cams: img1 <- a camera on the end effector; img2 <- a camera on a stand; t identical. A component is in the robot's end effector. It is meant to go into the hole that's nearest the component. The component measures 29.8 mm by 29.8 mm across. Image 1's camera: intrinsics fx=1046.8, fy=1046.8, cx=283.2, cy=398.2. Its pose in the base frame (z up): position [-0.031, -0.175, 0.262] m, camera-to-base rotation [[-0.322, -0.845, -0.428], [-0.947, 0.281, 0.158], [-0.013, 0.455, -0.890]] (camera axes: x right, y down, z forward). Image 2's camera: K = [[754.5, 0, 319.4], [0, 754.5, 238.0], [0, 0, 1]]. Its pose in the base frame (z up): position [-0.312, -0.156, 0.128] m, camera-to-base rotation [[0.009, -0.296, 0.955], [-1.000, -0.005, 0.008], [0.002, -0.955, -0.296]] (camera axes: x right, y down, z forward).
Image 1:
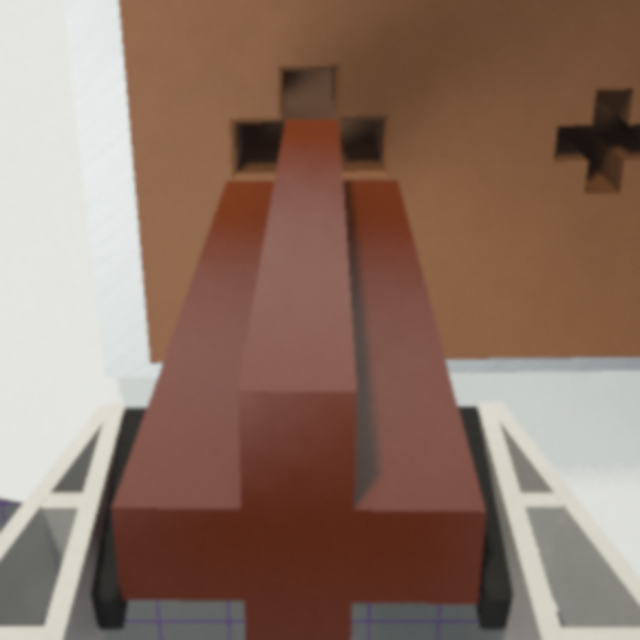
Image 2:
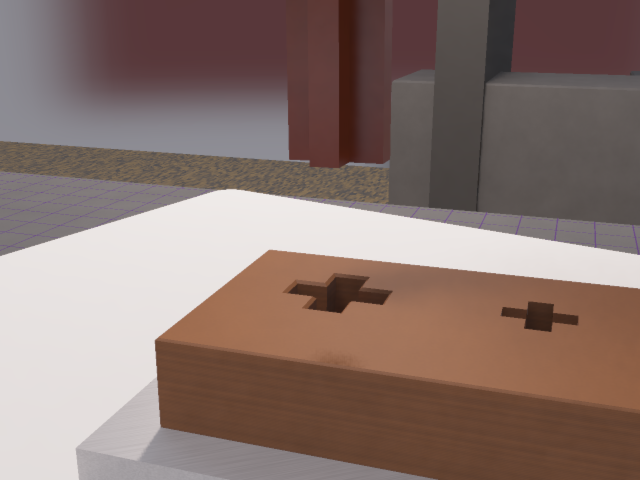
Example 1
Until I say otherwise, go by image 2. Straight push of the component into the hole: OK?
Yes. It's lined up and straight, so guide it straight in.

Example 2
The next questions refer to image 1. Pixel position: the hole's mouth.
(309, 148)

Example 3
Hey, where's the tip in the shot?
(312, 205)

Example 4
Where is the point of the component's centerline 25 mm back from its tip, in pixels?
(310, 248)

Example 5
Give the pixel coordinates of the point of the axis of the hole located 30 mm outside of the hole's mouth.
(311, 186)

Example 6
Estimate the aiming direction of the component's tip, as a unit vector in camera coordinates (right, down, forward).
[0.04, -0.43, 0.90]

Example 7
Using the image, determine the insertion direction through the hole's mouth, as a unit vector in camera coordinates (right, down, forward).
[0.01, -0.46, 0.89]

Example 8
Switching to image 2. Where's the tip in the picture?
(339, 159)

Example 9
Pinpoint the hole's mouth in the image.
(337, 291)

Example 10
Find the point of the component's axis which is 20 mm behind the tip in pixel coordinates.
(339, 93)

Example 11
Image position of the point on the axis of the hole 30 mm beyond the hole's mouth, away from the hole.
(338, 202)

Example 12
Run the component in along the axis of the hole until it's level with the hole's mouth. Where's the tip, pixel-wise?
(338, 291)

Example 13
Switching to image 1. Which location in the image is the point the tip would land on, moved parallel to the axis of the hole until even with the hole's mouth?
(309, 146)

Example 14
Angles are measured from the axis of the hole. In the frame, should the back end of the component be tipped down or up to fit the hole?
down

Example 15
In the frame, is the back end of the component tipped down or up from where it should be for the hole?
up
